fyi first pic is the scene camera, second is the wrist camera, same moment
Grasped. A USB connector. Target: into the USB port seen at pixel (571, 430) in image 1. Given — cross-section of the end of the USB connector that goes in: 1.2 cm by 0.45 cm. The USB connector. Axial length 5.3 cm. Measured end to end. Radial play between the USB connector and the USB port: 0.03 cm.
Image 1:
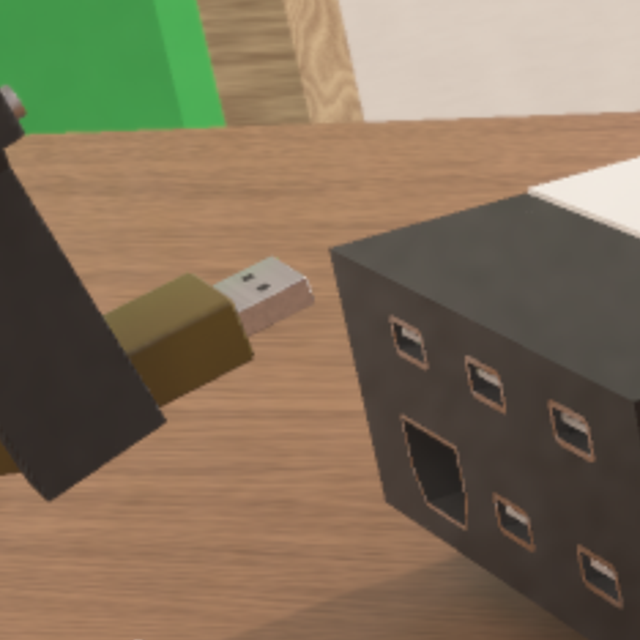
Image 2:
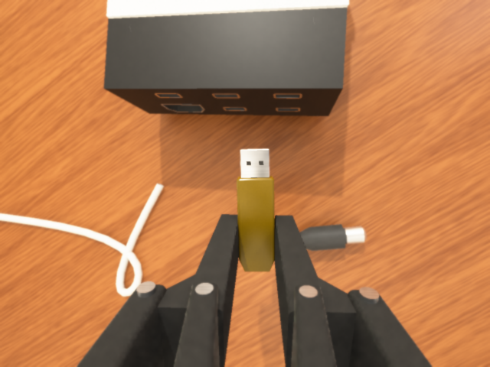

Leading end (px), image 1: (294, 278)
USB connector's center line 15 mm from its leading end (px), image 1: (205, 323)
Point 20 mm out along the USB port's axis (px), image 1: (452, 468)
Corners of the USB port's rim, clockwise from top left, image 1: (551, 405), (585, 424), (591, 456), (557, 437)
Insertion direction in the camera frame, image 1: [0.86, -0.32, 0.40]
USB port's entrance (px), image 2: (287, 95)
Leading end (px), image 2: (254, 149)
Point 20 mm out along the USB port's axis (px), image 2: (285, 133)
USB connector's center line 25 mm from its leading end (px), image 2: (255, 206)
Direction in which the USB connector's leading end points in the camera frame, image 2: [-0.03, -0.99, -0.15]
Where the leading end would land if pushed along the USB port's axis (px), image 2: (259, 70)
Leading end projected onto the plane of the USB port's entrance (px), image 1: (501, 219)
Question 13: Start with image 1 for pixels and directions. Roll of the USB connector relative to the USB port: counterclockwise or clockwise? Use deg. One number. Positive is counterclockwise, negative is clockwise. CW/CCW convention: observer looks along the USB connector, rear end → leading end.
-7
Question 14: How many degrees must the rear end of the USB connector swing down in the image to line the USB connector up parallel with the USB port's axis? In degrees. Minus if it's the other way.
-10
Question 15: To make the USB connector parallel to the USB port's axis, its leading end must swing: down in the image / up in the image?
Down
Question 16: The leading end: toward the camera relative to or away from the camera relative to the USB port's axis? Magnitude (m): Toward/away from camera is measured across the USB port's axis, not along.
Away, 0.002 m
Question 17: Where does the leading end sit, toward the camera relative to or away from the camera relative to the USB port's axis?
Away
